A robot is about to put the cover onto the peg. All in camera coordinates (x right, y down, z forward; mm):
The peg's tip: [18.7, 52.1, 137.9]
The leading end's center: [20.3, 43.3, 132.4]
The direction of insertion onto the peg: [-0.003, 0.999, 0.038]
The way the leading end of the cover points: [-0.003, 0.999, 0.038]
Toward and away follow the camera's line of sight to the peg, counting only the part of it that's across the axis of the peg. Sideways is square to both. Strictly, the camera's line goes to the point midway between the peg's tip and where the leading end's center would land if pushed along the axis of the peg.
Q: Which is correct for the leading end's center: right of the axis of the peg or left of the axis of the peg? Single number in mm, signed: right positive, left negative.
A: 2.4

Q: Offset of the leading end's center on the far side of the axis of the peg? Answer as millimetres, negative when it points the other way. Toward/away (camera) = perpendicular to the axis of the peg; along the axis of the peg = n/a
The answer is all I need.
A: -4.9

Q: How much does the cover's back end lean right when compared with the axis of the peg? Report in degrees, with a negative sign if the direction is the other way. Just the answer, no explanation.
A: 0
